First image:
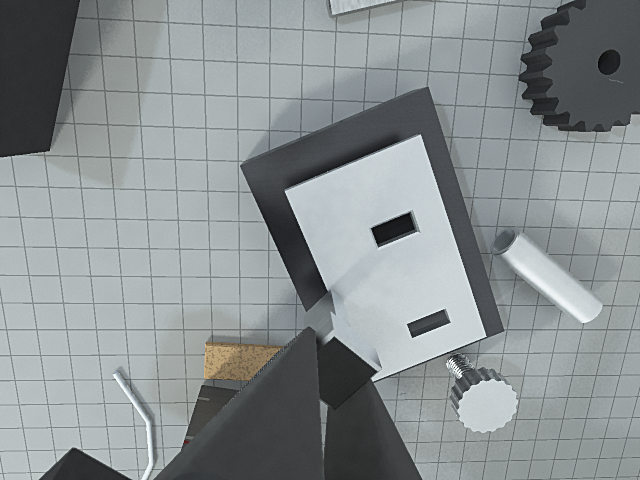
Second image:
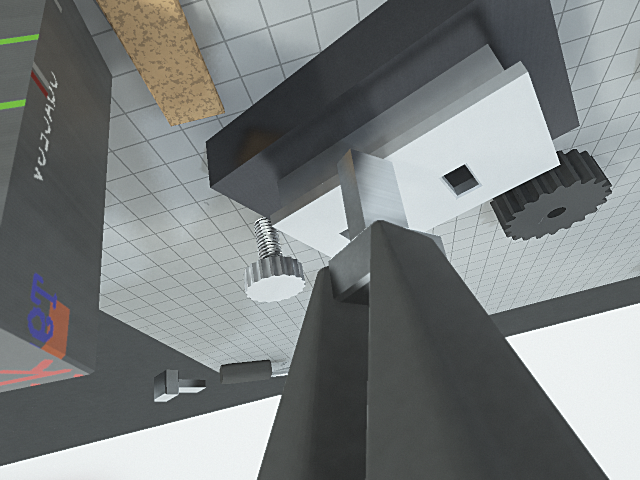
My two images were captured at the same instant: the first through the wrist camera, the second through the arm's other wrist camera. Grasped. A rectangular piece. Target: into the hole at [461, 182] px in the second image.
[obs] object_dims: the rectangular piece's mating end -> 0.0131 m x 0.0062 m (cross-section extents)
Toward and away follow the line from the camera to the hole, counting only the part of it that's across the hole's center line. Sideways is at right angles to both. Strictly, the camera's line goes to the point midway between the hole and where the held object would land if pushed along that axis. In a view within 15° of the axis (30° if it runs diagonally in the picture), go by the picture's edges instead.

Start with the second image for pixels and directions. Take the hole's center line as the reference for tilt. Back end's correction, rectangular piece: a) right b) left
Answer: a

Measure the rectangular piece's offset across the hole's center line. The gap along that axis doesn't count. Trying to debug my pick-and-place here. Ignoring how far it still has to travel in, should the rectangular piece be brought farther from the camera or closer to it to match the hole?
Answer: Farther

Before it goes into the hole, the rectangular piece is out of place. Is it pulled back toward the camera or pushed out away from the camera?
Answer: Pulled back

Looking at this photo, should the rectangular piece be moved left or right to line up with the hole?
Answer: It should be moved right.

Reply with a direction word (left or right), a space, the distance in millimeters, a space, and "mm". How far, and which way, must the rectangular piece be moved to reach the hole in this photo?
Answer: right 22 mm

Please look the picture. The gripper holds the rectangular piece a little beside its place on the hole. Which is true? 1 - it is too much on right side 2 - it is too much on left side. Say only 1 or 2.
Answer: 2

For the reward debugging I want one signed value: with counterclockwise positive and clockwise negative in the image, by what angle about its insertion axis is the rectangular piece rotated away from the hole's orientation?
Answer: 24°
